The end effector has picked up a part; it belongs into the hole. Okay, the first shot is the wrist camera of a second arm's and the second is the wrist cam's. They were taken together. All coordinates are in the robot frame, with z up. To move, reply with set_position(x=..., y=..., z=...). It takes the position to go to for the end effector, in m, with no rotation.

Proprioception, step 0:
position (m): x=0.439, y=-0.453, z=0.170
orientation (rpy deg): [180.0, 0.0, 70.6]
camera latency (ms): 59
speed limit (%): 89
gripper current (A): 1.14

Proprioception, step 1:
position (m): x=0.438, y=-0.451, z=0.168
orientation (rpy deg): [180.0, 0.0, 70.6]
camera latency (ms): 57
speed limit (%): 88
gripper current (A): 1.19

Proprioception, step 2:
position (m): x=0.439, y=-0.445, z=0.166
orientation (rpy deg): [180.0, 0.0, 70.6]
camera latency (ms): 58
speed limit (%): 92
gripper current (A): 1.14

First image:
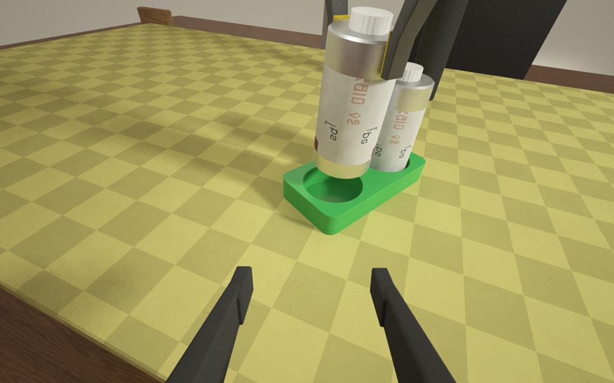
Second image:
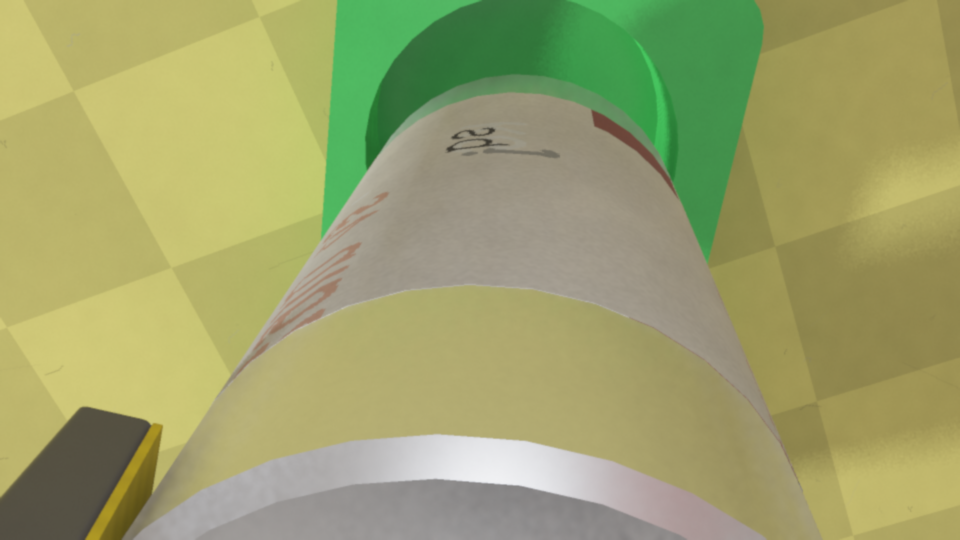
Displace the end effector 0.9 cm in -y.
set_position(x=0.439, y=-0.454, z=0.166)
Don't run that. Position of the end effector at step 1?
x=0.438, y=-0.451, z=0.168
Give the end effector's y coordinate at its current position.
-0.445
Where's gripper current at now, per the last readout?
1.14 A
